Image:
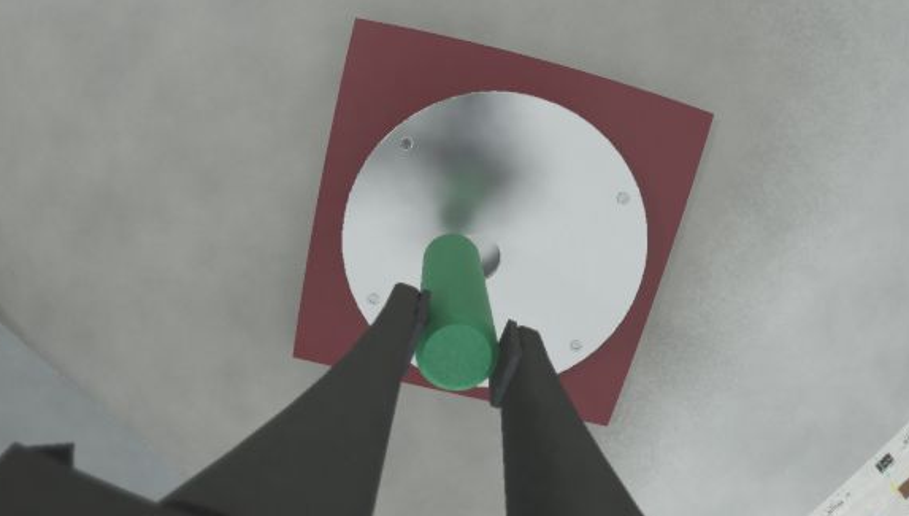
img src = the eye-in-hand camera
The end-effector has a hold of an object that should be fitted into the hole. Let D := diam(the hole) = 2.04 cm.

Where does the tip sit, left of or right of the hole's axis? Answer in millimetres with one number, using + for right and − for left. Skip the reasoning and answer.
-9

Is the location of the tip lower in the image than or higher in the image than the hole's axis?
Higher

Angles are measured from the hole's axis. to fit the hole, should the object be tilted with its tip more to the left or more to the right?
right

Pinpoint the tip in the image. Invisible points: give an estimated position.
(451, 259)

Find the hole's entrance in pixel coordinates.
(475, 258)

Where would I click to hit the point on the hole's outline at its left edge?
(450, 258)

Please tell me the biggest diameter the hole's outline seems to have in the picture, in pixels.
50 px

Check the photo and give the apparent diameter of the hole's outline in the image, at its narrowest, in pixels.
48 px

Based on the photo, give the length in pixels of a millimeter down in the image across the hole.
2.4

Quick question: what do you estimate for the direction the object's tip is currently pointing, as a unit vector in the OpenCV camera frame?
[-0.04, -0.41, 0.91]

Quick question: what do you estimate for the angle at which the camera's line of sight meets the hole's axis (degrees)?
16°

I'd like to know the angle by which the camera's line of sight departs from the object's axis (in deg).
16°

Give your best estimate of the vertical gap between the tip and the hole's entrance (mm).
35 mm

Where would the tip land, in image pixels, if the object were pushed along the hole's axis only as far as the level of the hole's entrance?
(454, 236)

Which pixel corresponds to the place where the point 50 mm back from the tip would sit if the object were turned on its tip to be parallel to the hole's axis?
(446, 308)
